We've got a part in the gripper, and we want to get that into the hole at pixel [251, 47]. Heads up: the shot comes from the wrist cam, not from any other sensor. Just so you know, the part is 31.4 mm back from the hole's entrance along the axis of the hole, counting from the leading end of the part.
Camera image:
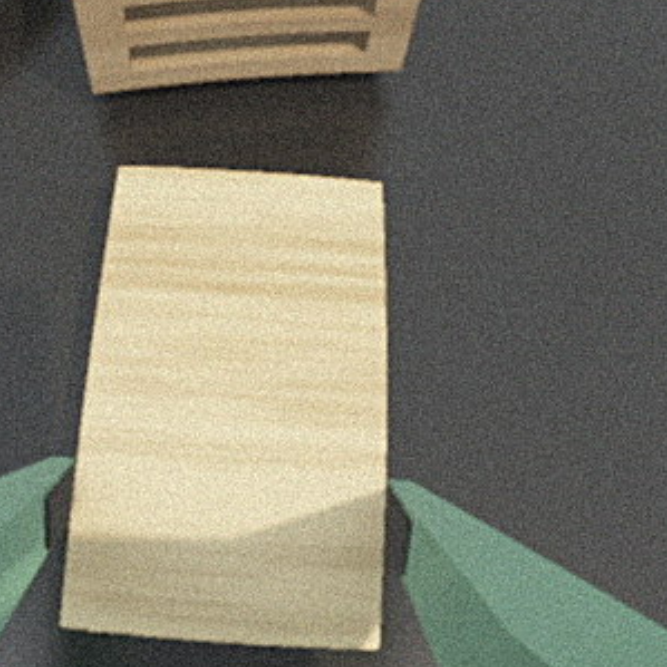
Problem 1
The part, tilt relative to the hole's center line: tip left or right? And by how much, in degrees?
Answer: Right, 11°

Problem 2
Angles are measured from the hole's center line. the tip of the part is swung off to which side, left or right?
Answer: right

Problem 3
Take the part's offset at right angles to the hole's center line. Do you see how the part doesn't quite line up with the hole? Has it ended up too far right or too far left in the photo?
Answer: It's ended up too far left.

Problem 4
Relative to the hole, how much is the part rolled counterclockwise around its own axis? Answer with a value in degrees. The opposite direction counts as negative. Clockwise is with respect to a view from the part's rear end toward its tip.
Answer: 0

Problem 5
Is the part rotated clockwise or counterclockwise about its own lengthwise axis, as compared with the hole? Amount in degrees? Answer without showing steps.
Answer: 0°

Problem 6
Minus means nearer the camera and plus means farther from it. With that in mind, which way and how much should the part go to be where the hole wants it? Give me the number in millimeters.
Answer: -3.0 mm

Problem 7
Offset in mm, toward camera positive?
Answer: -3.0 mm

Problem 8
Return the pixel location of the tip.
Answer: (250, 180)

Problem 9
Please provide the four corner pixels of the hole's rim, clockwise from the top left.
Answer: (127, 47), (371, 30), (365, 54), (131, 71)

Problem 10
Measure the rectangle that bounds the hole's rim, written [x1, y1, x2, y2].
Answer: [127, 30, 371, 71]

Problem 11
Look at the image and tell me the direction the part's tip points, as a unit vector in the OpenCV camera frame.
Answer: [0.07, -0.96, 0.28]

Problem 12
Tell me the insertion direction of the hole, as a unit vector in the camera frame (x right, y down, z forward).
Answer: [-0.11, -0.94, 0.31]

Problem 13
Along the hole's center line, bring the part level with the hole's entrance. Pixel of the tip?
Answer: (228, 62)
